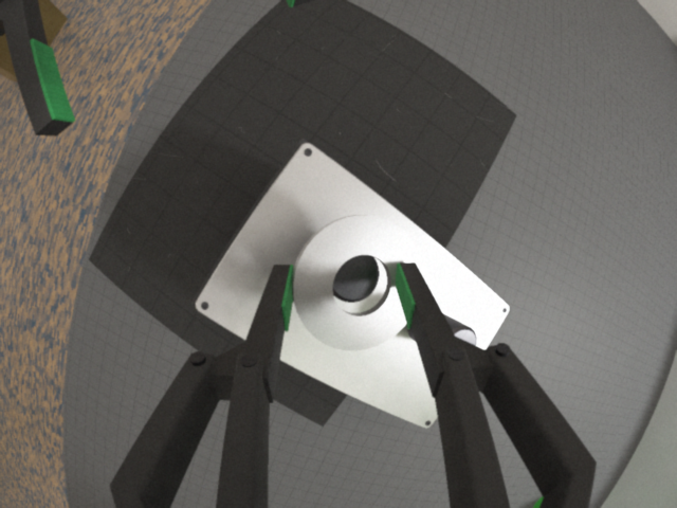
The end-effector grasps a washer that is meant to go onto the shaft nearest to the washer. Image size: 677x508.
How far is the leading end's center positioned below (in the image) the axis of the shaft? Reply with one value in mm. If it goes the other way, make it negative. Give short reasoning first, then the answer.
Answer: Leading end at (358, 283), shaft at (354, 276)
Gap along the axis ≈ 4.5 mm
Pushed straight on, it lands at (355, 281)
Its miss has a component of 5.6 px down in the image
Scale that way ≈ 2.24 px/mm
Offset = 5.6 / 2.24 = 2.5 mm
Answer: 2.5
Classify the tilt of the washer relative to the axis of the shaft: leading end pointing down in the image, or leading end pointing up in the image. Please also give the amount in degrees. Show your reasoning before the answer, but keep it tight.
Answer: Leading end at (358, 283)
10 mm back along its center line: (368, 289)
If it were straight, that would be at (366, 288)
The difference has a component of 0.8 px down in the image
At about 2.46 px/mm, that's 0.8 / 2.46 = 0.3 mm
Its tail end leans asin(0.3 / 10) = 2° that way, so its leading end points up in the image
Answer: up, 2°
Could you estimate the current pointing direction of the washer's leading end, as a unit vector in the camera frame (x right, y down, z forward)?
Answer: [-0.30, -0.13, 0.94]
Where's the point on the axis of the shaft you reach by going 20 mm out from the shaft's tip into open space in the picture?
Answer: (369, 285)
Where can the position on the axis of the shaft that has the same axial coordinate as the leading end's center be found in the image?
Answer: (357, 277)
